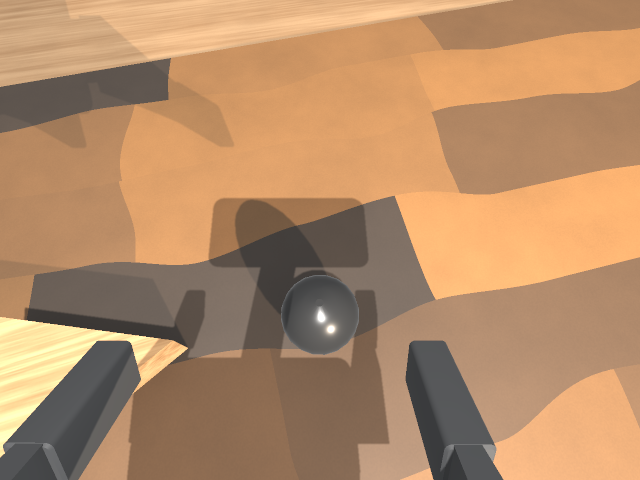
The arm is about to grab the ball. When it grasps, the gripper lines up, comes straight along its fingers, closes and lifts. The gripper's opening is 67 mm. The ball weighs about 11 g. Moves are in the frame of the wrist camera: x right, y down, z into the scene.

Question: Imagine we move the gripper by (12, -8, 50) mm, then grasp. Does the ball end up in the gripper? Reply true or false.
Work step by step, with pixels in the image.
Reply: Open fingertips: (235, 297) and (406, 296)
Their height above the table: 30 mm
Way in: clear.
The fingers overlap it by 8 mm from their tips.
They meet a corner or a slope.
That's too steep for friction to hold.
Answer: false
